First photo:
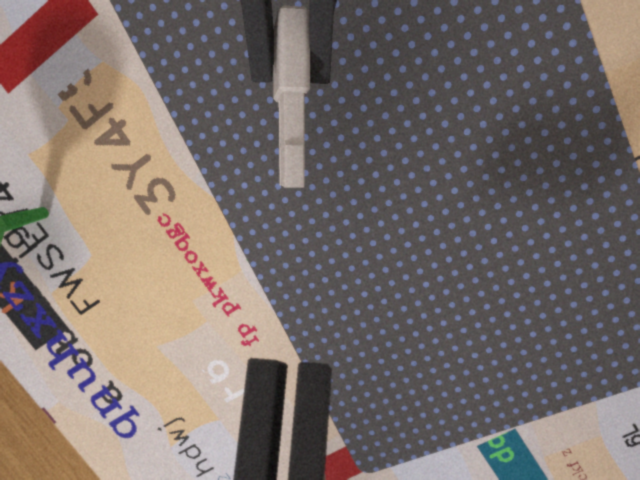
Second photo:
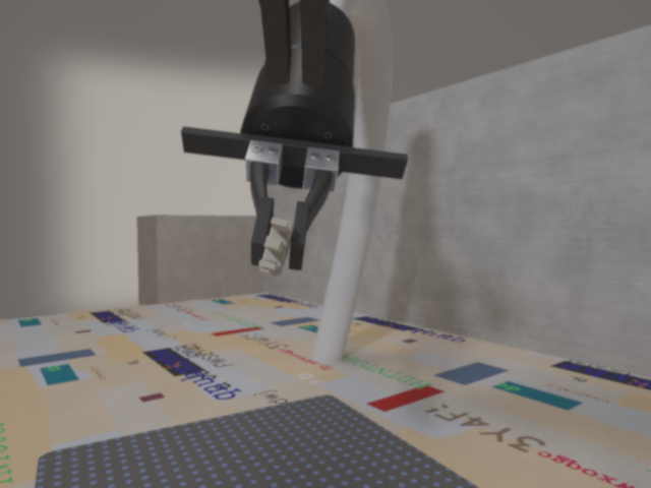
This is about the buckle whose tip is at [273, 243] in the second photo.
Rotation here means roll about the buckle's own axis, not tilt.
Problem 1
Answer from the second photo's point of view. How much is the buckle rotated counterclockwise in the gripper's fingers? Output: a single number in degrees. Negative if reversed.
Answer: -9
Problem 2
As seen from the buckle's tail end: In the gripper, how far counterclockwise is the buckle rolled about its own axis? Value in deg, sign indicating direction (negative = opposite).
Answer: 9
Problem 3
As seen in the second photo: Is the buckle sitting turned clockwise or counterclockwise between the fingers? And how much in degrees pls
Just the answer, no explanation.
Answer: 9° clockwise
